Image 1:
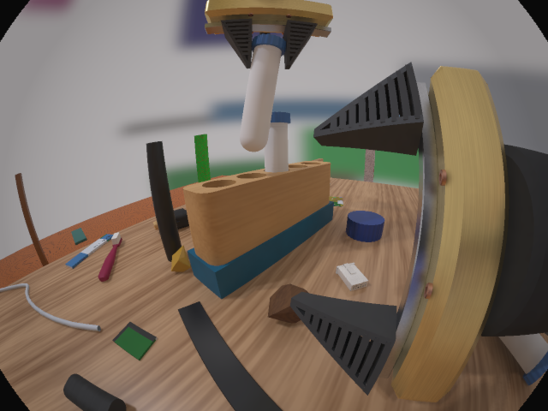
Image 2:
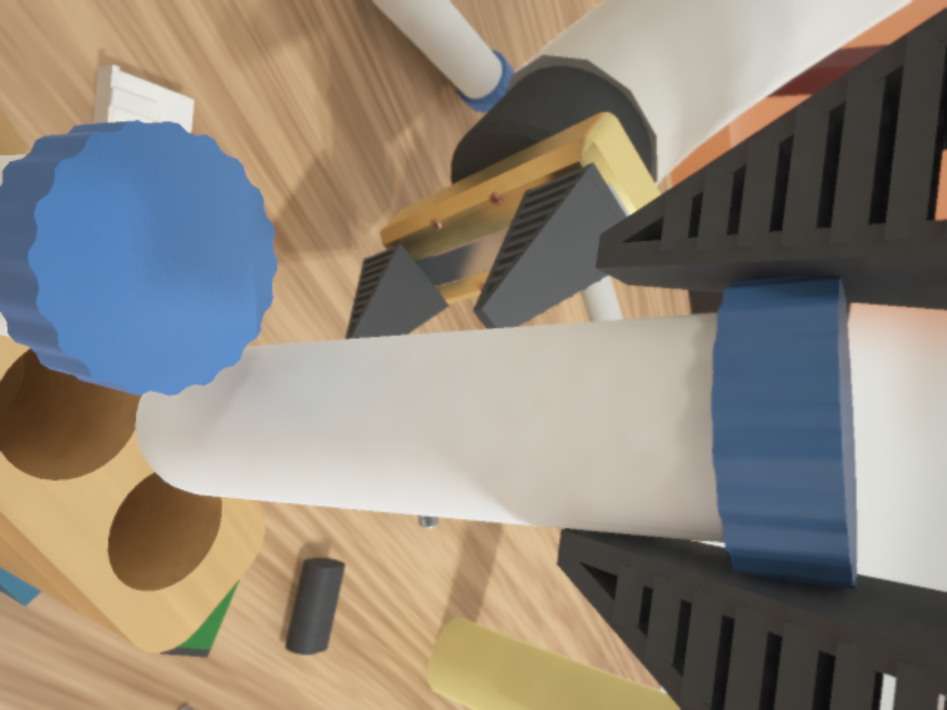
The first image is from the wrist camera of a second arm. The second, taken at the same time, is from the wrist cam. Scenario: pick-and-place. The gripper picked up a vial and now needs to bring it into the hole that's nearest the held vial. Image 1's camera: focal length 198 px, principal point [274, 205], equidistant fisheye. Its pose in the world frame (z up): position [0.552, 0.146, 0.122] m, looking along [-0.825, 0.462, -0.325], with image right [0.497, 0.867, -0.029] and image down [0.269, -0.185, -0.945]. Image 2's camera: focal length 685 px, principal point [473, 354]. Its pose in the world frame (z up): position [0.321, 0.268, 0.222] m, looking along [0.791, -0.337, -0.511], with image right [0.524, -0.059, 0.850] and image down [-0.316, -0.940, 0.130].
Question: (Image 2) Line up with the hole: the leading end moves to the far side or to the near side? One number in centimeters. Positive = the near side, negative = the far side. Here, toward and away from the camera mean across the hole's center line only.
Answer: 0.5
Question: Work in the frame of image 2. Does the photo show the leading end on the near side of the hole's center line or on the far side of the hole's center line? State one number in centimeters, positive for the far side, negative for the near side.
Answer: 0.5
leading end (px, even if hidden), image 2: [171, 420]
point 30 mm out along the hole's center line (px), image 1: [250, 143]
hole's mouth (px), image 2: [73, 407]
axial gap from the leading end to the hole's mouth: 2.3 cm
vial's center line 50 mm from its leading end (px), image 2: [388, 422]
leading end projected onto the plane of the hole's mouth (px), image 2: [100, 400]
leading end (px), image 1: [252, 151]
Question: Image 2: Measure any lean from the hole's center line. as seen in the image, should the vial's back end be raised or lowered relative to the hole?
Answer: it should be lowered.
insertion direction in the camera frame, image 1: [0.03, 0.95, 0.33]
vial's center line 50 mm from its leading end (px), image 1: [259, 97]
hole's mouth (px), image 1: [251, 175]
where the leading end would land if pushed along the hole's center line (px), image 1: [253, 176]
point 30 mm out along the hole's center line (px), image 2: [170, 436]
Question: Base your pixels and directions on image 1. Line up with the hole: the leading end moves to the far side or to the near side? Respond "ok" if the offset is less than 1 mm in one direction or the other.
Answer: far side
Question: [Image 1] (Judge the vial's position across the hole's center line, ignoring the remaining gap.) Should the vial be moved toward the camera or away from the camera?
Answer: away from the camera
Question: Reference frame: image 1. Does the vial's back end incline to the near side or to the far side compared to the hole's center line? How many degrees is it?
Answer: 0°
